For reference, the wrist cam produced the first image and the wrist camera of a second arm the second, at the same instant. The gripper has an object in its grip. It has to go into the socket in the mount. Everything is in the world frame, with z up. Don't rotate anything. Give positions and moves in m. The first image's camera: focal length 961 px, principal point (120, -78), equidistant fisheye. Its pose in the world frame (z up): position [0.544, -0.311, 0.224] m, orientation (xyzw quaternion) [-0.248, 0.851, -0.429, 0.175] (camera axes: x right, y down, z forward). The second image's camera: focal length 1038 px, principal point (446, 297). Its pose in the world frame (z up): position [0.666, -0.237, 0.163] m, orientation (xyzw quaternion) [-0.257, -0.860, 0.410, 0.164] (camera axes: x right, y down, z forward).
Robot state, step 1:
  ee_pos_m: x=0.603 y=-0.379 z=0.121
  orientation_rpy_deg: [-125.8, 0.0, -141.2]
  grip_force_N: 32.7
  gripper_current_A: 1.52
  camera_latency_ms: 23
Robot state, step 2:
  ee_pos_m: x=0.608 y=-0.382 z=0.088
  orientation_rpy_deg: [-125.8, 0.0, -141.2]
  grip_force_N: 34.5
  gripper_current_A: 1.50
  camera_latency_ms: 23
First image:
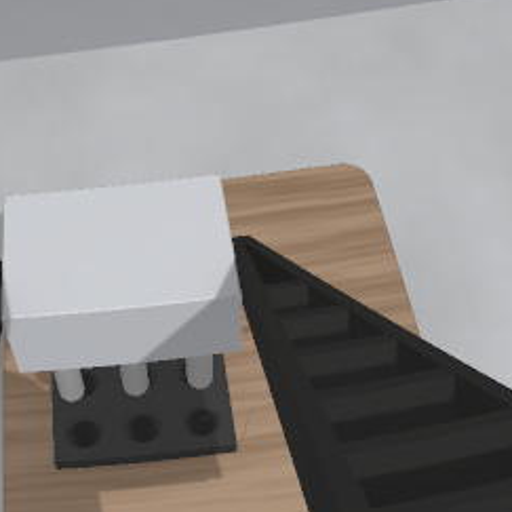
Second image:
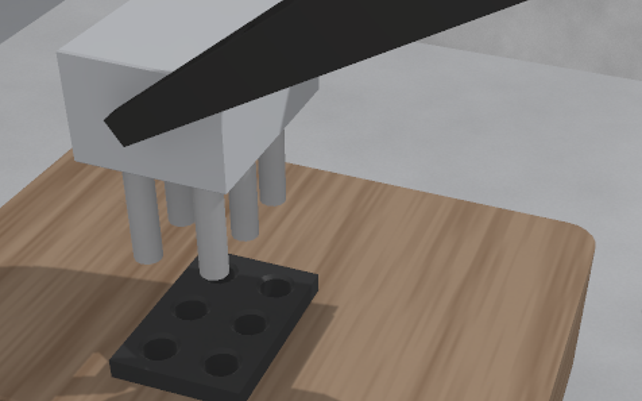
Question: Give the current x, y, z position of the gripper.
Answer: x=0.608 y=-0.382 z=0.088
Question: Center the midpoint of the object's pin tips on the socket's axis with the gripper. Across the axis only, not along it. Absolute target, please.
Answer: x=0.608 y=-0.382 z=0.088
